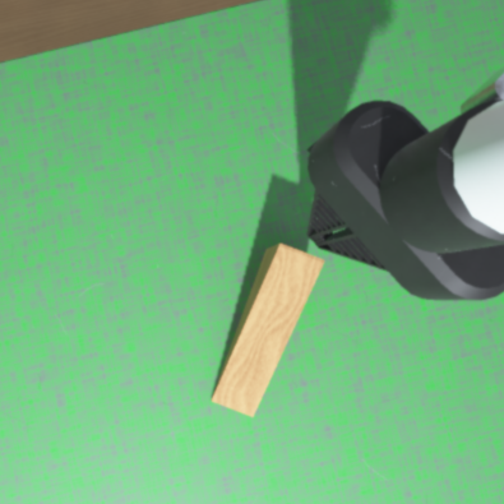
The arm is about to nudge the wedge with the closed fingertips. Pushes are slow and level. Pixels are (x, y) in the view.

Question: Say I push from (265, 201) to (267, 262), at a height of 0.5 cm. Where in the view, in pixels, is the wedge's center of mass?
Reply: (271, 310)

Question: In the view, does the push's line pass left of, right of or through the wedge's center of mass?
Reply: Through it

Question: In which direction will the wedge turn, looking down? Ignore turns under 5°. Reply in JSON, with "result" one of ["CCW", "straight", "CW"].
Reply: {"result": "straight"}
